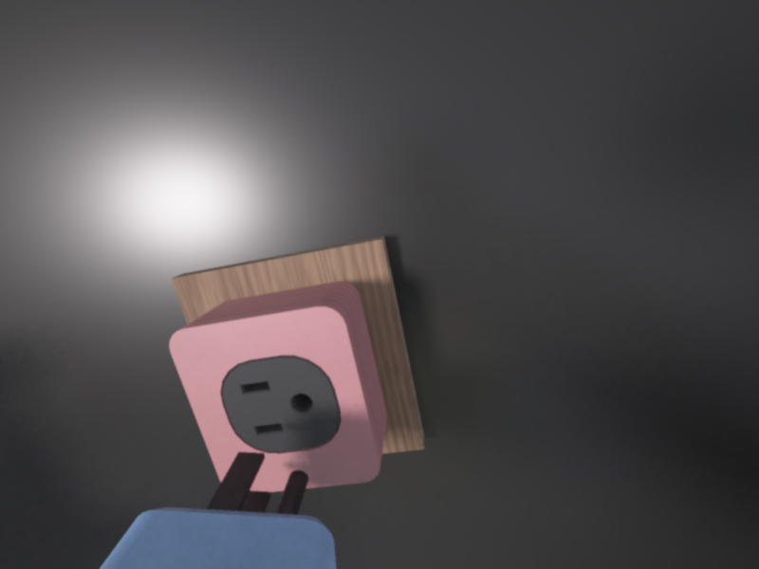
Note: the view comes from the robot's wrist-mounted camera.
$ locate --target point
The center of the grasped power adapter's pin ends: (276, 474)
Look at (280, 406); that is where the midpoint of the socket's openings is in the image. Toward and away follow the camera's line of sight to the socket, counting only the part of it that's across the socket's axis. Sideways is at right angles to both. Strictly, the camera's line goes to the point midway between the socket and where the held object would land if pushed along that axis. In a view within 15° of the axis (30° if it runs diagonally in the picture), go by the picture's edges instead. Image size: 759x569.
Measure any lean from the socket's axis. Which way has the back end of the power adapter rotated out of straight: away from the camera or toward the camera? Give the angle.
Away from the camera, 4°
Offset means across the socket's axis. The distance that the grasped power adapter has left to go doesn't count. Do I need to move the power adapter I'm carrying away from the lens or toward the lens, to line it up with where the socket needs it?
I need to move it toward the lens.
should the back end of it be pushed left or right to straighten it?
left
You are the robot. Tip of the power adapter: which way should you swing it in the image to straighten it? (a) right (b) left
a
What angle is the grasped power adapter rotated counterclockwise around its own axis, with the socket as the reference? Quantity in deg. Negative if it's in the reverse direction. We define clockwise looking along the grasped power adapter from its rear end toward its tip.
-11
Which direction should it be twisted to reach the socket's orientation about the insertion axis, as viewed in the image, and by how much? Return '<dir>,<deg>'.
counterclockwise,11
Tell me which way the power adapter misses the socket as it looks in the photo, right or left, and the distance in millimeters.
Right, 7.1 millimeters
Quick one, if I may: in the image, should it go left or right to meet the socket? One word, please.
left
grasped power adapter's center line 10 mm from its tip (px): (260, 512)
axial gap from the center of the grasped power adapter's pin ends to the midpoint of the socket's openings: 9.7 mm
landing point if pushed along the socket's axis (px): (289, 446)
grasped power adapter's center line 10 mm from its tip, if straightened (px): (259, 509)
